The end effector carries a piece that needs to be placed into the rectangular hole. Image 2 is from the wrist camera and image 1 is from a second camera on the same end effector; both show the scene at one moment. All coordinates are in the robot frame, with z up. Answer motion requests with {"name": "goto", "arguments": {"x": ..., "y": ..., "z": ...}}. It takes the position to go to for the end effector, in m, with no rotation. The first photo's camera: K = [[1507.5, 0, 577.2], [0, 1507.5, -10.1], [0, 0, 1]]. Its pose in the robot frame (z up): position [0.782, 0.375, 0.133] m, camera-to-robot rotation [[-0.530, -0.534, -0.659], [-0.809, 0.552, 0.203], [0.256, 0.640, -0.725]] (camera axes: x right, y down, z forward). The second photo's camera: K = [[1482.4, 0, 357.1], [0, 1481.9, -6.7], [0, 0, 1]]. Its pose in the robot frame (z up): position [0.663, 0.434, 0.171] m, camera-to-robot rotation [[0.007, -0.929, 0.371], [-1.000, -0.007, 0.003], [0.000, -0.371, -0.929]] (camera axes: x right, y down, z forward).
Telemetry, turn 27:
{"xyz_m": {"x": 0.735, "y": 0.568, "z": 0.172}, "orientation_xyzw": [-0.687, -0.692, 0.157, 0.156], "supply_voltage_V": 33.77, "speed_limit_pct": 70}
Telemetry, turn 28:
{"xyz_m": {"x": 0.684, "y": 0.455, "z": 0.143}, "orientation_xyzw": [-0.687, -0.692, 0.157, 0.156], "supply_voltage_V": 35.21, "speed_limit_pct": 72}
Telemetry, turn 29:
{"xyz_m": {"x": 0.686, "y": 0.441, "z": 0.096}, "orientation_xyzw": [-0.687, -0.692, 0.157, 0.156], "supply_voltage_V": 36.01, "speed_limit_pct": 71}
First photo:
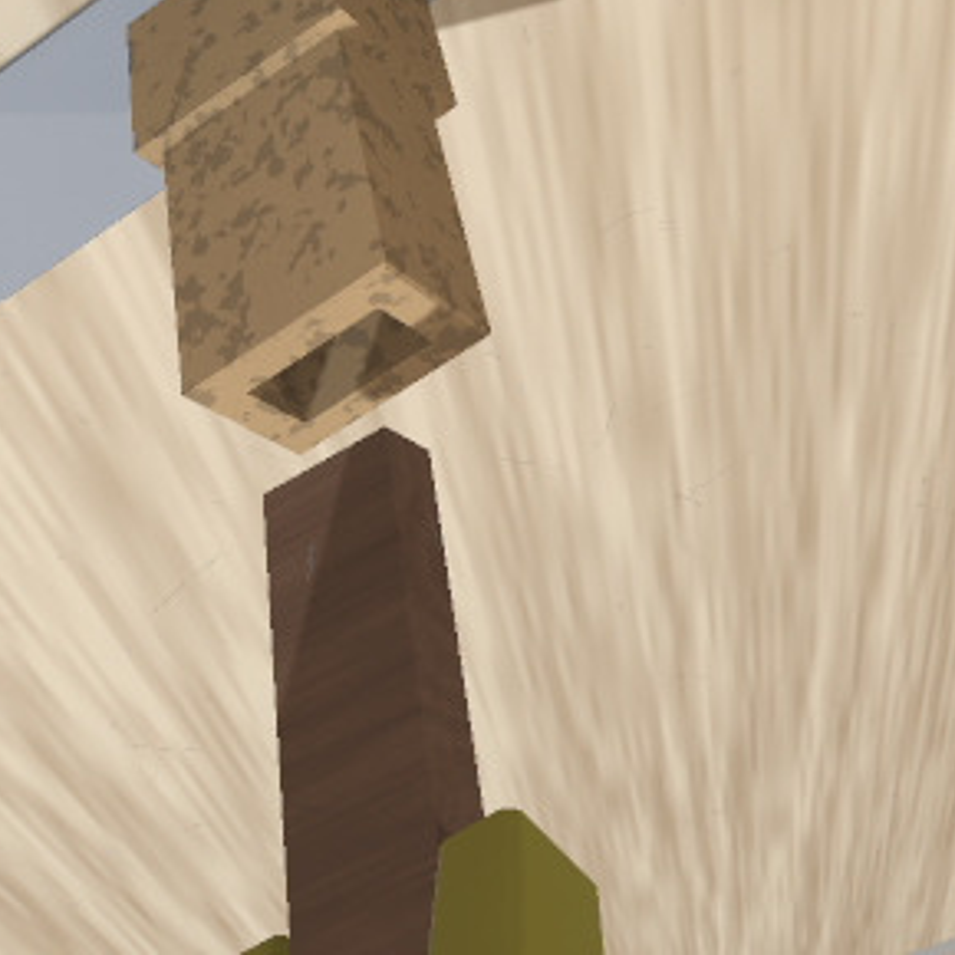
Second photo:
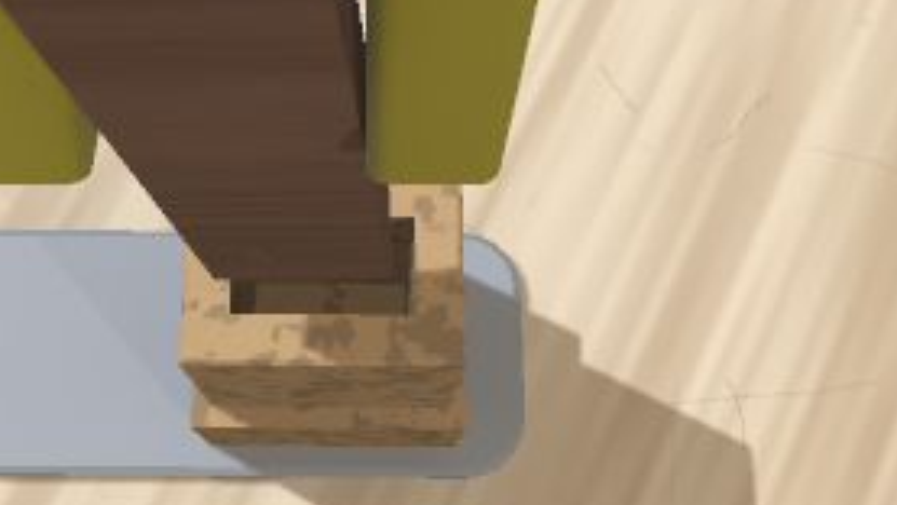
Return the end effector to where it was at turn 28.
{"name": "goto", "arguments": {"x": 0.684, "y": 0.455, "z": 0.143}}
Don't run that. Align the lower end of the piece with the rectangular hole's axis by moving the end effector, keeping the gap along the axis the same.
{"name": "goto", "arguments": {"x": 0.686, "y": 0.440, "z": 0.096}}
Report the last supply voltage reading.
36.01 V
